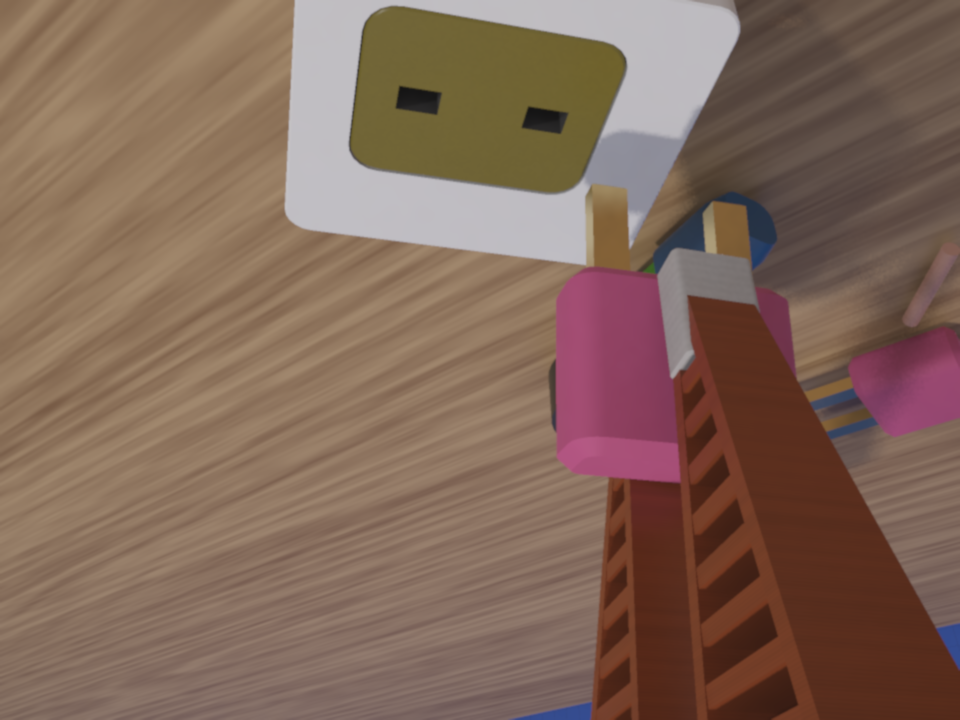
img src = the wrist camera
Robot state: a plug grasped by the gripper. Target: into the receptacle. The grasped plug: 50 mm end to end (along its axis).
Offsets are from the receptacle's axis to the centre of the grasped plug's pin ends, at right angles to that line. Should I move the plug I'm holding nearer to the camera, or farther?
I should move it nearer.
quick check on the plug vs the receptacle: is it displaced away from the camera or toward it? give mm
away from the camera, 16.2 mm
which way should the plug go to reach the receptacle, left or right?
left
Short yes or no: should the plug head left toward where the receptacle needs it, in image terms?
Yes
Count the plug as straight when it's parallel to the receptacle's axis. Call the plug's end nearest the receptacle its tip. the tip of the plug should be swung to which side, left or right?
left
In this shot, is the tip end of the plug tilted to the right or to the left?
It's tilted to the right.
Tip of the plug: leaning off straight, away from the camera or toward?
Toward
